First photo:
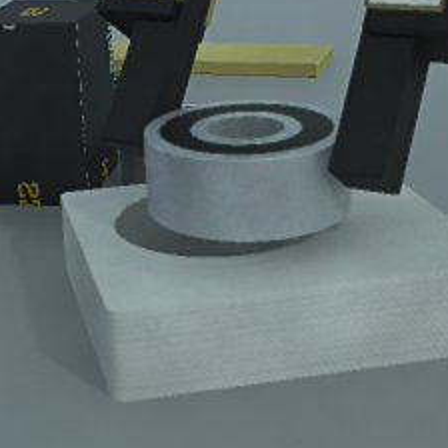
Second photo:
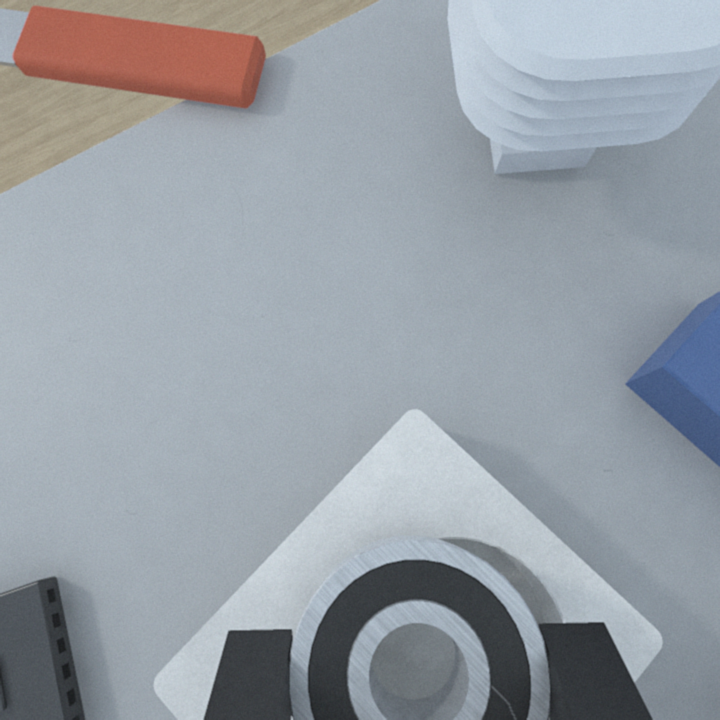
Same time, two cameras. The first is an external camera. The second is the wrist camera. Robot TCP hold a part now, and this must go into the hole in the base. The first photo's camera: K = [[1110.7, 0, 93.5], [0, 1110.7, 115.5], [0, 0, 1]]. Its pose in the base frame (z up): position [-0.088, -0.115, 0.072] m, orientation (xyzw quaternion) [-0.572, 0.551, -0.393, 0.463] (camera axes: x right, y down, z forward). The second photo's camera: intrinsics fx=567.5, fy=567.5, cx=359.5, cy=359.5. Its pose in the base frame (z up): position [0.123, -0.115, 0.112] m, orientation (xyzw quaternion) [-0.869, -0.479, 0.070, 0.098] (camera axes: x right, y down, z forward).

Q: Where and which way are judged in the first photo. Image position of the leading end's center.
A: [248, 202]

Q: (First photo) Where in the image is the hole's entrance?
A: [213, 218]

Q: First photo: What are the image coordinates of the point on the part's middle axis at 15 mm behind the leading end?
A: [246, 140]

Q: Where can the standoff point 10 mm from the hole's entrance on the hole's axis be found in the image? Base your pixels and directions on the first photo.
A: [212, 178]

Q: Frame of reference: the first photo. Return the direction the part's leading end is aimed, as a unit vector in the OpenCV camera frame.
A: [0.07, 0.96, 0.28]

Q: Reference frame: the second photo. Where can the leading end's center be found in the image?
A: [412, 651]

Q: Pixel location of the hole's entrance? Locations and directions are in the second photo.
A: [459, 652]

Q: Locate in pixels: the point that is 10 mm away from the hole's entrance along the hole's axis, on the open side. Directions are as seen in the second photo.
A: [466, 666]

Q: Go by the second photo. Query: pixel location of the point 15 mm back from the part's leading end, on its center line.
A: [417, 672]

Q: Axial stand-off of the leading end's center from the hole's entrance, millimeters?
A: 6.2 mm

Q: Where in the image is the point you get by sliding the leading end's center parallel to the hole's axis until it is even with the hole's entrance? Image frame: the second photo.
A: [410, 644]

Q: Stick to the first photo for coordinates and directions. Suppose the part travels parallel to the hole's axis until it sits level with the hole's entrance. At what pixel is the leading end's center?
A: [249, 227]

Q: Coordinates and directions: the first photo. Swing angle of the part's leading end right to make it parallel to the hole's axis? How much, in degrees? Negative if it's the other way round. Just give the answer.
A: -0.4

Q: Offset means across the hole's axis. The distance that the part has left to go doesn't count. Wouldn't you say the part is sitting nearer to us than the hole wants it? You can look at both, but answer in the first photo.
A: Yes

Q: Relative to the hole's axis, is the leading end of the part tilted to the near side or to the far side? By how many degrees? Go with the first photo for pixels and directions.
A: Far side, 0.9°

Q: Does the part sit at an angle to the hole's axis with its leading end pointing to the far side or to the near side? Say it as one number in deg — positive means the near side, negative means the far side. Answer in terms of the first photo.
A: -0.9

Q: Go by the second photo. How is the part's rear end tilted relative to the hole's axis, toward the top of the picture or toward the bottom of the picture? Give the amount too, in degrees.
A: Up, 1.0°
